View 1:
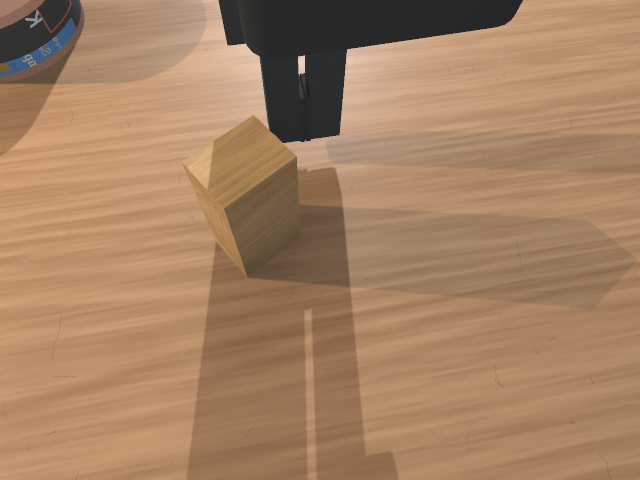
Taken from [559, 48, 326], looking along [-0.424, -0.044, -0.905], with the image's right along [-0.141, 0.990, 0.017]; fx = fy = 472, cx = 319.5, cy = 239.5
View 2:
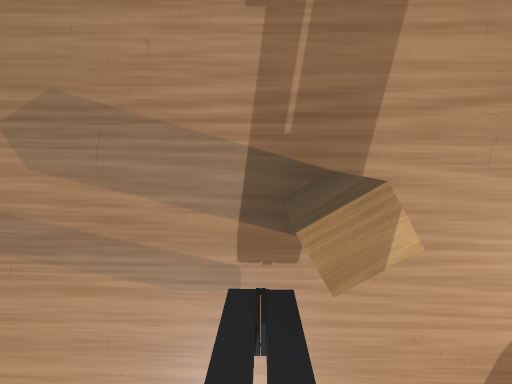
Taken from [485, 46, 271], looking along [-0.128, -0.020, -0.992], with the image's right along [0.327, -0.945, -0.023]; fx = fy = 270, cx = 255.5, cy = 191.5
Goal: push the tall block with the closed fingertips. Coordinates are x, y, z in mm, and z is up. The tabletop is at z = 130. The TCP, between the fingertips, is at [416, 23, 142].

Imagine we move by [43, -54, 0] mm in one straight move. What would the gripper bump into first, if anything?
Nothing

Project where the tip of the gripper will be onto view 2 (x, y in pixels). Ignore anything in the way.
[393, 259]

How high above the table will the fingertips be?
12 mm
